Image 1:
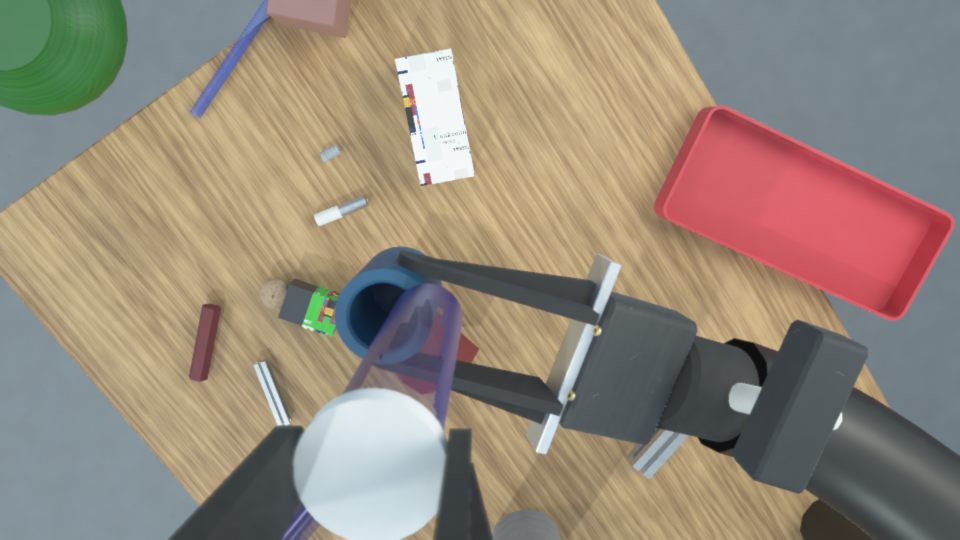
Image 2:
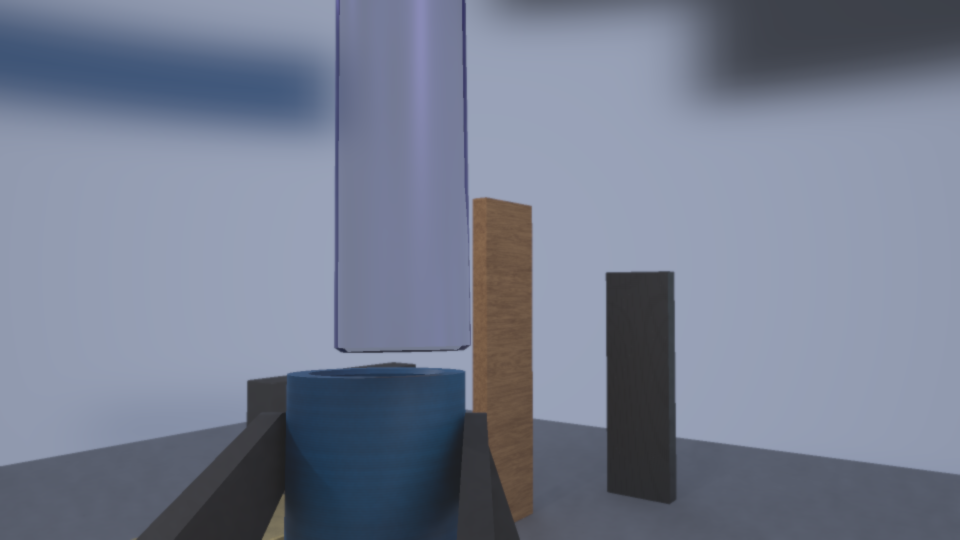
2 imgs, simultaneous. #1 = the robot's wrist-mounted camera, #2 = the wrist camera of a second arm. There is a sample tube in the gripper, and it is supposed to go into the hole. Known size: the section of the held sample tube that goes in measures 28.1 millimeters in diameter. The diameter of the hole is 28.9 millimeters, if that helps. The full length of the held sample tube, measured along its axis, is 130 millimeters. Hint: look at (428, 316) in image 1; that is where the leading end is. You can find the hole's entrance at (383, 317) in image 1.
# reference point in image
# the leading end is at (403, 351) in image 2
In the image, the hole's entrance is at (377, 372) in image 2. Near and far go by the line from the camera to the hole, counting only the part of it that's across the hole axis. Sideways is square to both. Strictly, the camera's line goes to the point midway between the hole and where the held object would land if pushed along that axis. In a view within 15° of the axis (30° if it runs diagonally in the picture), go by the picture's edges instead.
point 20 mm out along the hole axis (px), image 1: (375, 330)
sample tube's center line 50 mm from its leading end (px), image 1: (413, 355)
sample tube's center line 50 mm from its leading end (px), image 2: (402, 116)
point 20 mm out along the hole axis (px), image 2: (378, 286)
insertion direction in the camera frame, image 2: [0.01, 1.00, -0.09]
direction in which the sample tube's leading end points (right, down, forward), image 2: [0.02, 0.99, -0.10]
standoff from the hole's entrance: 5.3 mm
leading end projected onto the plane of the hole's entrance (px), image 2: (403, 376)
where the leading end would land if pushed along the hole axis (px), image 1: (429, 313)

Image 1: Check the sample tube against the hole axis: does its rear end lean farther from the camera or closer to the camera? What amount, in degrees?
farther, 1°

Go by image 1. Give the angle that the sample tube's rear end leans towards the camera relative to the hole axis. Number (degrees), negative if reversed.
-1

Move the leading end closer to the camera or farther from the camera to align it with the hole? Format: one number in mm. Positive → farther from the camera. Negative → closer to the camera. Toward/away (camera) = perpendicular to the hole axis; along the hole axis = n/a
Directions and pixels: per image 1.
9.4

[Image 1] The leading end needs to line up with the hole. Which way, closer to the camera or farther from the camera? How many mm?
farther, 9.4 mm

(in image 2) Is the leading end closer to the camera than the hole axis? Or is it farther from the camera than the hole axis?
closer
